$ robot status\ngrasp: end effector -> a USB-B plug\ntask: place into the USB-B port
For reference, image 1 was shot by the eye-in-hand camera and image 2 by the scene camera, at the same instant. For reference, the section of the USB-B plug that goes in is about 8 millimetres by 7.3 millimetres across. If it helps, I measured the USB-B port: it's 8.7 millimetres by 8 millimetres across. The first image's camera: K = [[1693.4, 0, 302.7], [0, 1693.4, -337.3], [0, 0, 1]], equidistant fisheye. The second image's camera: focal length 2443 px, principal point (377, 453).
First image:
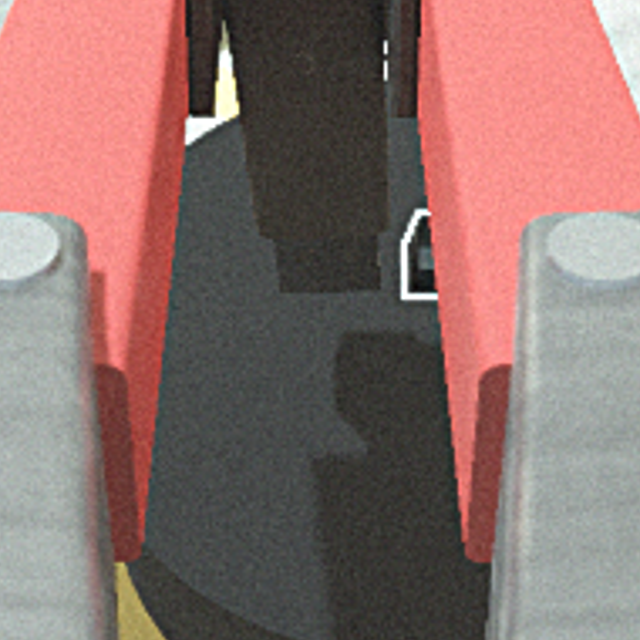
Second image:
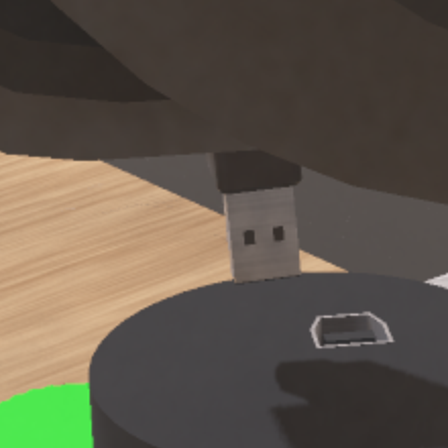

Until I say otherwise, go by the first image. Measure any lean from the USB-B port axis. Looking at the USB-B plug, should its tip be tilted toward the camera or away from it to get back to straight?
away
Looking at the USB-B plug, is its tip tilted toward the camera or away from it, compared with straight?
toward
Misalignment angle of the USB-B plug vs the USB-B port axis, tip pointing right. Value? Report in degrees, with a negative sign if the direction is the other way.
4.2
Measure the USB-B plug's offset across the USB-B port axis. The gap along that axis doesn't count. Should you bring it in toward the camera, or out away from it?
Out away from it
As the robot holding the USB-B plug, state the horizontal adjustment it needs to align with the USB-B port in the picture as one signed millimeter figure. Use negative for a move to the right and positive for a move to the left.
-10.6 mm
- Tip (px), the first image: (330, 256)
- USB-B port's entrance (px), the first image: (455, 253)
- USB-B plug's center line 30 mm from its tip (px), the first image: (309, 18)
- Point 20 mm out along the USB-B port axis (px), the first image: (474, 140)
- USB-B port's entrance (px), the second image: (349, 329)
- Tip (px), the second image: (264, 271)
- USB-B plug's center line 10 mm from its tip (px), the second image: (256, 192)
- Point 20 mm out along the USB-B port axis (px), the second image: (348, 182)
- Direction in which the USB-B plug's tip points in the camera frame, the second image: [0.08, 0.92, 0.39]
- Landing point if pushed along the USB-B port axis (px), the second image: (266, 357)
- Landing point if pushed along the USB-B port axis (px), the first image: (328, 315)
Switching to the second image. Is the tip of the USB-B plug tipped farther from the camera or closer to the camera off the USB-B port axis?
Closer
